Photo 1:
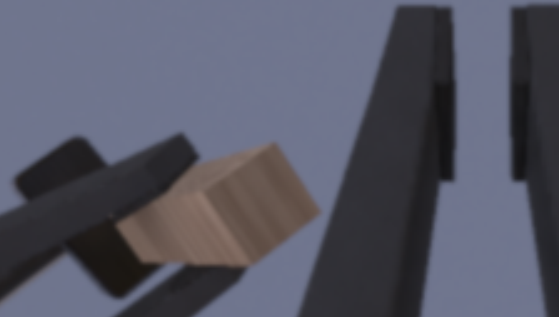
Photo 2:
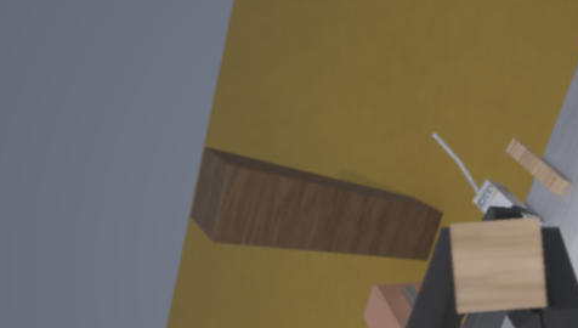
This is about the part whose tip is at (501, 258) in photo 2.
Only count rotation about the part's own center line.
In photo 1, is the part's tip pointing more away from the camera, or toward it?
Toward
